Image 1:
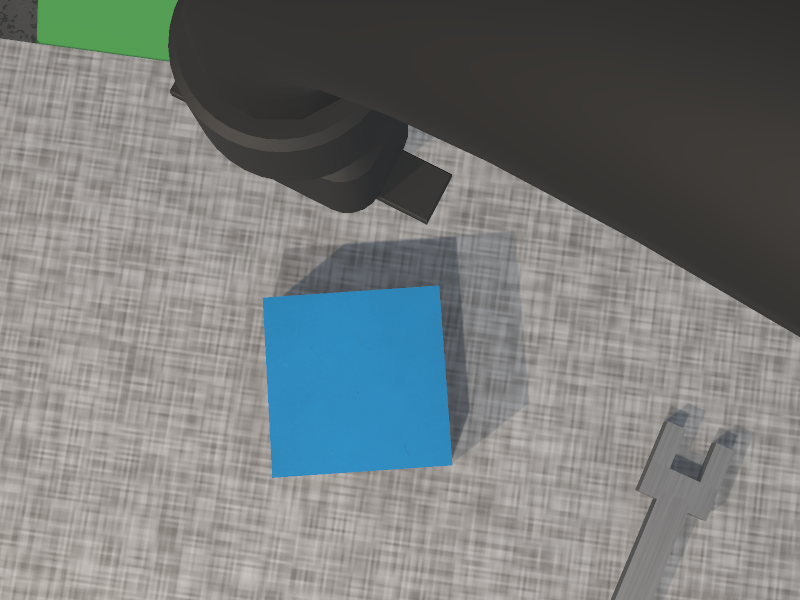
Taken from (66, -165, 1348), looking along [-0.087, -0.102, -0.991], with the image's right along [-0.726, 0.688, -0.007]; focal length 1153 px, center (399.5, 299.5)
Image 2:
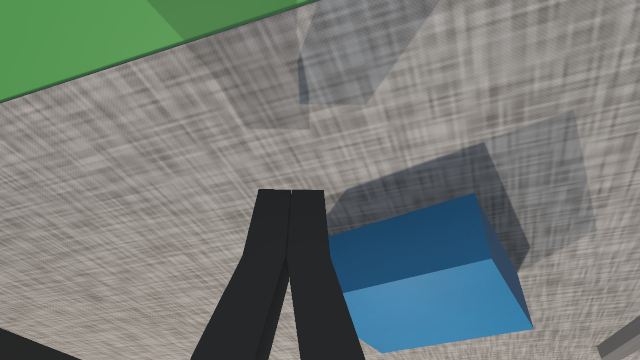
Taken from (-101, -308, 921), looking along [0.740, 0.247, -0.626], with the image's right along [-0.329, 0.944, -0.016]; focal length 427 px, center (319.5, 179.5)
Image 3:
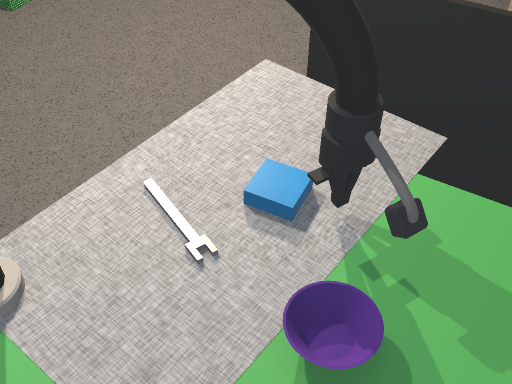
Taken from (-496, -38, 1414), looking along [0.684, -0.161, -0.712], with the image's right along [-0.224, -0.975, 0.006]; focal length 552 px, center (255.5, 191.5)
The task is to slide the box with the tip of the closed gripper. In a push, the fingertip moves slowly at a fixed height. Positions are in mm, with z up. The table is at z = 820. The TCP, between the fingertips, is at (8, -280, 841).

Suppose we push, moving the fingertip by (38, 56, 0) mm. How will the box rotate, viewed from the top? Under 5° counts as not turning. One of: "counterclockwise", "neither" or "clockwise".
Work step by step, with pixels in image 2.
The push goes from (292, 204) to (395, 280).
In image 2, it goes mostly right.
The center of mass is at (420, 286). Projected to the push's height, it's at (422, 300).
The push's line passes through the center of mass.
Pushing right, through the center of mass, slides it with almost no turn.
Answer: neither
